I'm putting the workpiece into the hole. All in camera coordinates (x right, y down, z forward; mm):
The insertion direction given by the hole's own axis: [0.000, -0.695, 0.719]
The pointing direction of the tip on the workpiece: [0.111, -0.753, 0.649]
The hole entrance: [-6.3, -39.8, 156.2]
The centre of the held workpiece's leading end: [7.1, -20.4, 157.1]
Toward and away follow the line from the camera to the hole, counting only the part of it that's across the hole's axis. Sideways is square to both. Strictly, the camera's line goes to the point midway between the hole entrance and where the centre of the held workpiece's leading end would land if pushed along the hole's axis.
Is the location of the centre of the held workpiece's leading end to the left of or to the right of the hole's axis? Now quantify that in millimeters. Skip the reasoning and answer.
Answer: Right, 13.3 mm
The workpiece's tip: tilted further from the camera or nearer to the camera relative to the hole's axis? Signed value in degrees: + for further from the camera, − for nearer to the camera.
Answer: -5
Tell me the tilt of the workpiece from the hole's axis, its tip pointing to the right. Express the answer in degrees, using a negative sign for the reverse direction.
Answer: +6
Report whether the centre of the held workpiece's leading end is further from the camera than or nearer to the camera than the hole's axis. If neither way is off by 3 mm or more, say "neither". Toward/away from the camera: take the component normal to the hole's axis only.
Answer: Further
